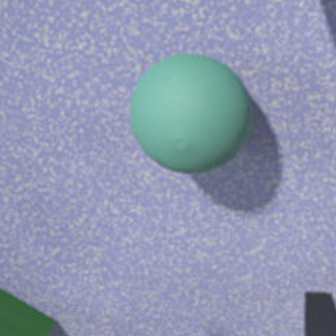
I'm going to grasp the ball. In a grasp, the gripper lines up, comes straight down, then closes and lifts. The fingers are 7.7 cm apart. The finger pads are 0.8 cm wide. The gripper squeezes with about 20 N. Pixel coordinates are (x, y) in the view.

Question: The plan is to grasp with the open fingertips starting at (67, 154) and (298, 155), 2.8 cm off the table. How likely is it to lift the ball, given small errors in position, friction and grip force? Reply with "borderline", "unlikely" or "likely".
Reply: borderline
